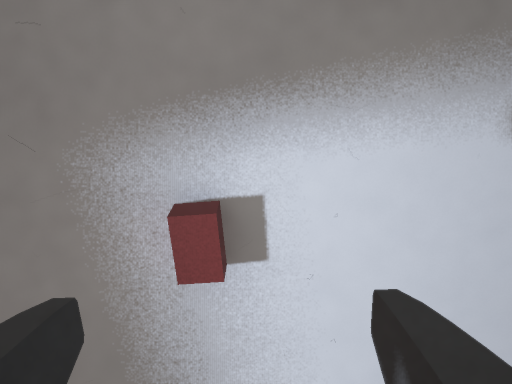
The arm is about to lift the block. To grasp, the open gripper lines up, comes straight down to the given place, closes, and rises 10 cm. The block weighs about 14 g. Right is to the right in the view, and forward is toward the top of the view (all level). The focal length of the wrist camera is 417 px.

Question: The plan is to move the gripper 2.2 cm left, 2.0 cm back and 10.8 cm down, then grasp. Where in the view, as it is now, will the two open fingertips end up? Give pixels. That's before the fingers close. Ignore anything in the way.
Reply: (130, 217) and (267, 213)

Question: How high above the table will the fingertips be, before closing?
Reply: 0.8 cm

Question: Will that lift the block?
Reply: Yes.
